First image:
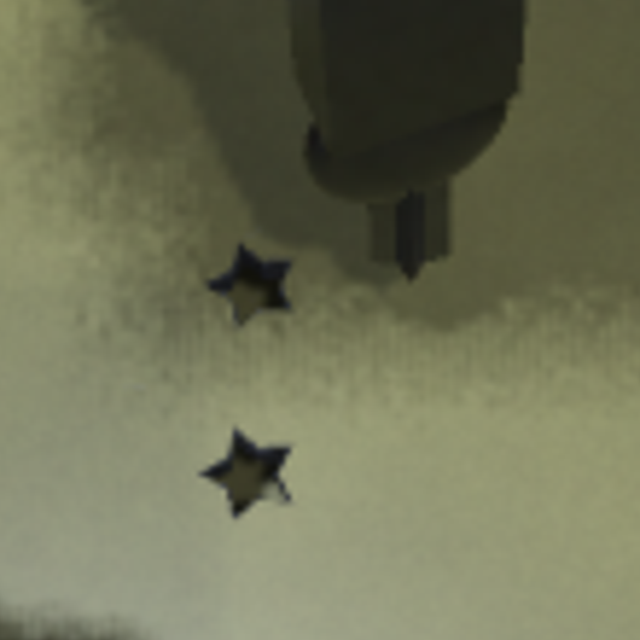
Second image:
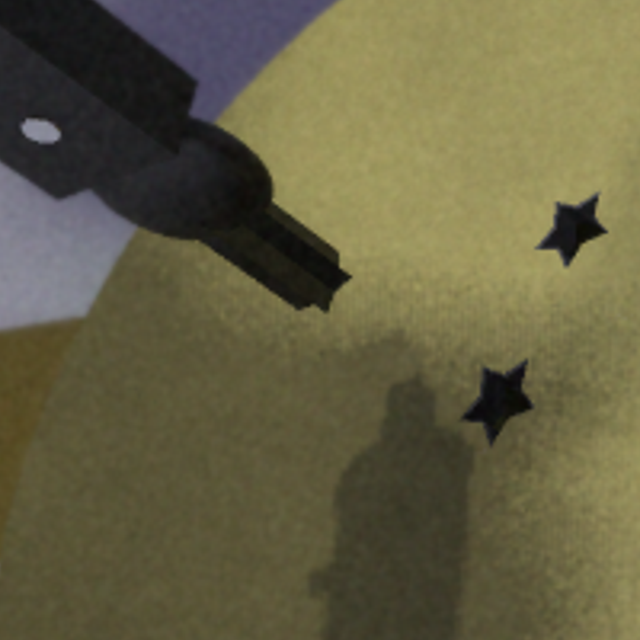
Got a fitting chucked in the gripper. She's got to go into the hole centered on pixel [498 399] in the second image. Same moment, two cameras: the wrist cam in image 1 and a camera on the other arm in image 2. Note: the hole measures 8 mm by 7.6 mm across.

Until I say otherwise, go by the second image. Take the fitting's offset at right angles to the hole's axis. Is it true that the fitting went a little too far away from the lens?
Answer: Yes
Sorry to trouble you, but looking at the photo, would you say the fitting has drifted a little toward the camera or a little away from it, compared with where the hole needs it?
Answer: away
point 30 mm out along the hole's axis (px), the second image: (288,232)
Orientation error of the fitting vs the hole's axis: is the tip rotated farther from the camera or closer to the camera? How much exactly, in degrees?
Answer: 2 degrees farther
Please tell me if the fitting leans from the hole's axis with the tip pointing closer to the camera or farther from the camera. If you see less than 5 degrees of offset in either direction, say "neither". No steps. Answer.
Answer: neither
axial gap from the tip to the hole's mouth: 13 mm
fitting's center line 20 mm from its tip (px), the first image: (407,130)
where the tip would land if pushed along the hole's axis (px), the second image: (411,352)
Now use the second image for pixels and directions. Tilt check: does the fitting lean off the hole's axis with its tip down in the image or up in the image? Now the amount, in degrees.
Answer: 1 degree up
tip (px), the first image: (409,249)
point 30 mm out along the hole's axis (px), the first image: (233,129)
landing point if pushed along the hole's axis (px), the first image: (406,311)
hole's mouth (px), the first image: (253,285)
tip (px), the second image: (325,285)
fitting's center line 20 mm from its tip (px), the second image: (180,180)
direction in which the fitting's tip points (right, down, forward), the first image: [0.00, 0.50, 0.86]
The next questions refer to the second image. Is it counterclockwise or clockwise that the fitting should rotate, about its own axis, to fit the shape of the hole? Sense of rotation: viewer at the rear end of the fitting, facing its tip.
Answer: clockwise
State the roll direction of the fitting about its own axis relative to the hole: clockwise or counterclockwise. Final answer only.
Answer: counterclockwise
